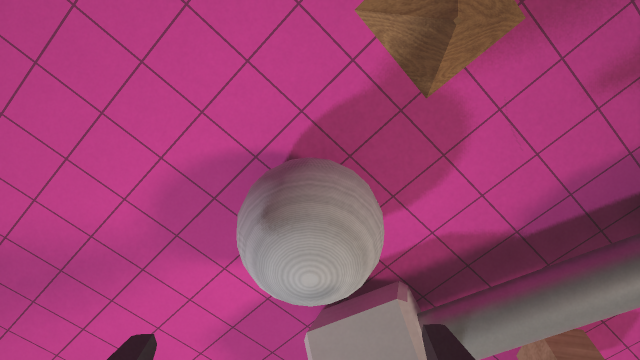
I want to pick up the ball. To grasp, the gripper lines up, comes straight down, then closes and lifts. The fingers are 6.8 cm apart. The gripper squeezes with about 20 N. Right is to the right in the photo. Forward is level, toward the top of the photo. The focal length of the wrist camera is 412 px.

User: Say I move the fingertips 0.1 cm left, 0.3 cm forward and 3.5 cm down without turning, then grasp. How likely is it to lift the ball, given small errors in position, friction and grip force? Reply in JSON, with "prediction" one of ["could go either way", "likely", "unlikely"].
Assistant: {"prediction": "could go either way"}

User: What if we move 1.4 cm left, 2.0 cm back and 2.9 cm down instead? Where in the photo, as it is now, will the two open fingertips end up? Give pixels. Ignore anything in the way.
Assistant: (152, 312) and (353, 305)
